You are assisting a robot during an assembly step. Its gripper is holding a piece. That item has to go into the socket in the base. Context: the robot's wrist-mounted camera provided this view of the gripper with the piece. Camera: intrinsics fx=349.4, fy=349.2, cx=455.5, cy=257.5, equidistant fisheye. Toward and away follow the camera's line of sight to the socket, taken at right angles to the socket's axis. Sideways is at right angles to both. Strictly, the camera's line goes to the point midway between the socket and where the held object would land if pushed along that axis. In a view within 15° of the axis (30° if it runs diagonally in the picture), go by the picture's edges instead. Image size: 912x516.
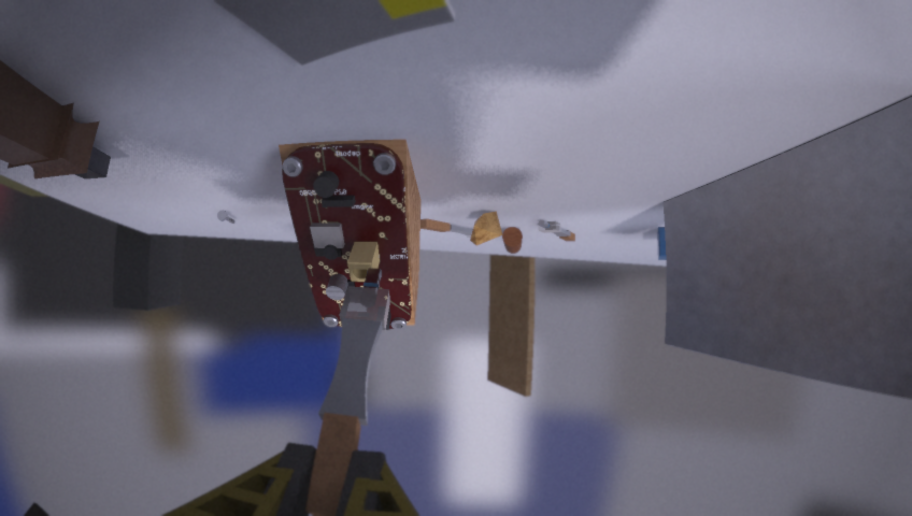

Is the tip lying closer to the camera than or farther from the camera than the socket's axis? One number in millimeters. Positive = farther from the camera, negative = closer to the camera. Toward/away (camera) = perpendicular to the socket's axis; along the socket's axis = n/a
-3.4

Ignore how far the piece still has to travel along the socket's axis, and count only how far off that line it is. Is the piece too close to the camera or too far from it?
Too close
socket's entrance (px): (360, 273)
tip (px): (374, 271)
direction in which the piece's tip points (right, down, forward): [-0.02, -0.62, 0.79]
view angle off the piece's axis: 42 degrees
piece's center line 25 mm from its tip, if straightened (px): (361, 329)
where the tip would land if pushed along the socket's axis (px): (375, 269)
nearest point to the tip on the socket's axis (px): (360, 275)
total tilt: 0 degrees
